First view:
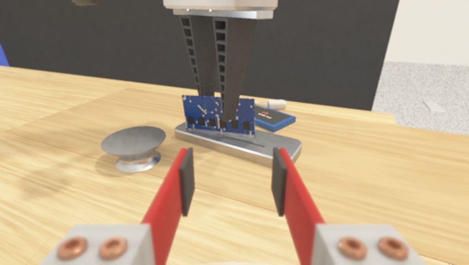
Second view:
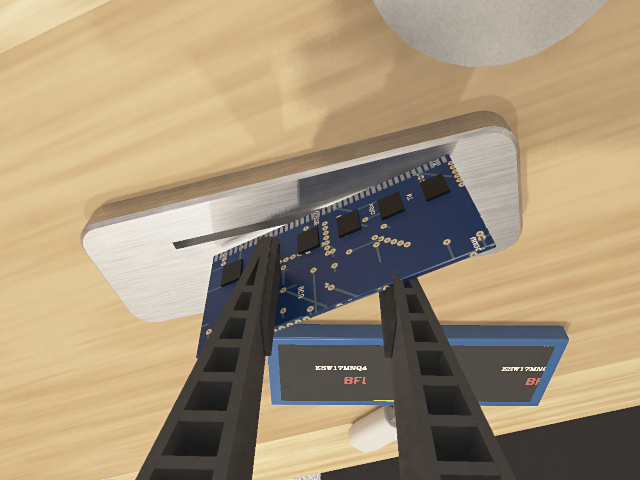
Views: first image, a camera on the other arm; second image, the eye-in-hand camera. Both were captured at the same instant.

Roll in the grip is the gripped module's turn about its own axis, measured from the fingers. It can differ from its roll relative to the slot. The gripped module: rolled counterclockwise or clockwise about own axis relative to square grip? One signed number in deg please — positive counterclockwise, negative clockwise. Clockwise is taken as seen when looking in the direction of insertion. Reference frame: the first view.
26

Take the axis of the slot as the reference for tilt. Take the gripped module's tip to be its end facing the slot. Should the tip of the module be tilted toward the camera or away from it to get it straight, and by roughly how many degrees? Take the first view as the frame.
Away from the camera, 2°

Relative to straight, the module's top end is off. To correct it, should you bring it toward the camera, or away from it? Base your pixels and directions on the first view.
toward

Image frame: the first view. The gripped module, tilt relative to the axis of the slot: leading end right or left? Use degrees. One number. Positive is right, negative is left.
2

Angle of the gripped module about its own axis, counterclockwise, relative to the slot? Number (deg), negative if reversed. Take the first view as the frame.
10

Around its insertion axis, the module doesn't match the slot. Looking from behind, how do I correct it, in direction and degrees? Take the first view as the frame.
Clockwise by 10°

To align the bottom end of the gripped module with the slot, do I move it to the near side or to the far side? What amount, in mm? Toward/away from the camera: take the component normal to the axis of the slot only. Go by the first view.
4.9 mm to the near side

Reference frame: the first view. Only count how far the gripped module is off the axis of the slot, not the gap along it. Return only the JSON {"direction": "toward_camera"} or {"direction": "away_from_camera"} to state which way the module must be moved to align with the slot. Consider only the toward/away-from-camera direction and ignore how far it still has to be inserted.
{"direction": "toward_camera"}
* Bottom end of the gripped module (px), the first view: [219, 134]
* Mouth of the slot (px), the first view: [229, 137]
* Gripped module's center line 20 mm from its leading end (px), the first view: [218, 118]
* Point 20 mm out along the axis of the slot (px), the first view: [229, 122]
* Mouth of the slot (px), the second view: [291, 219]
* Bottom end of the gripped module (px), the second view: [325, 209]
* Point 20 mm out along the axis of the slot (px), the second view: [288, 256]
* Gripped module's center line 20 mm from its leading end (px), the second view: [329, 246]
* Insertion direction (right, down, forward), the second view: [0.00, -0.62, 0.78]
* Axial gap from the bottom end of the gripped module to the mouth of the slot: 2.4 mm
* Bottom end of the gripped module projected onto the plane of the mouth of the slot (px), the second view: [325, 205]
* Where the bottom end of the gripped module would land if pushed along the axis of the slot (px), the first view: [219, 135]

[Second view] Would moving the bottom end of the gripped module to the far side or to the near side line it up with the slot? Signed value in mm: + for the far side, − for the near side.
6.2
